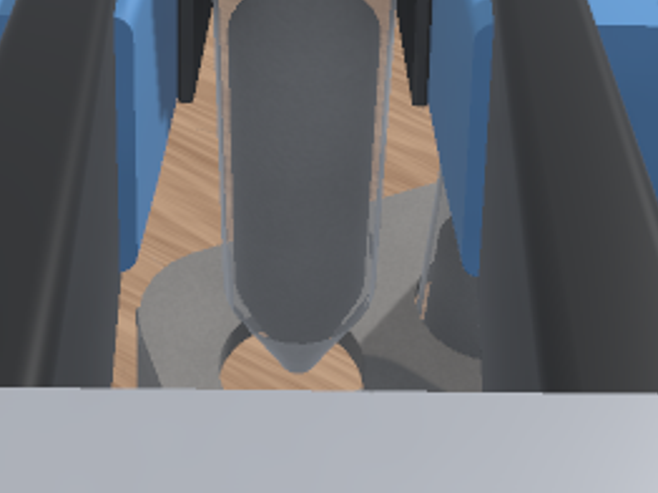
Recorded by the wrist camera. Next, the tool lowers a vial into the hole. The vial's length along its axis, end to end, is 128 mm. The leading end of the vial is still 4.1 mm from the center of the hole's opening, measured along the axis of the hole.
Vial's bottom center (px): [298, 357]
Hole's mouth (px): [292, 366]
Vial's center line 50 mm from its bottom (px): [302, 142]
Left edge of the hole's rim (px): [219, 359]
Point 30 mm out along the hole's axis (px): [304, 238]
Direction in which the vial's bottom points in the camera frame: [-0.03, 0.80, 0.61]
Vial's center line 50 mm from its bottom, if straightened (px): [320, 127]
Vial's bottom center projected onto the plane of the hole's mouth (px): [296, 373]

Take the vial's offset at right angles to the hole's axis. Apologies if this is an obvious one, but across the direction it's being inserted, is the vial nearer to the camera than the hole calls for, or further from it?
nearer

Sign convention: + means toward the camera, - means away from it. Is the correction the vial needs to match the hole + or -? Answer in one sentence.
The correction is -.

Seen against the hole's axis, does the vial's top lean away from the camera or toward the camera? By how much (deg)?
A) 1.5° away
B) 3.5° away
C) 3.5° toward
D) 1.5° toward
C

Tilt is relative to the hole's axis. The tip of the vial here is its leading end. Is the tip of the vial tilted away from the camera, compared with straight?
Yes
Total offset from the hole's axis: 1.6 mm
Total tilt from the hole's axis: 4.4°
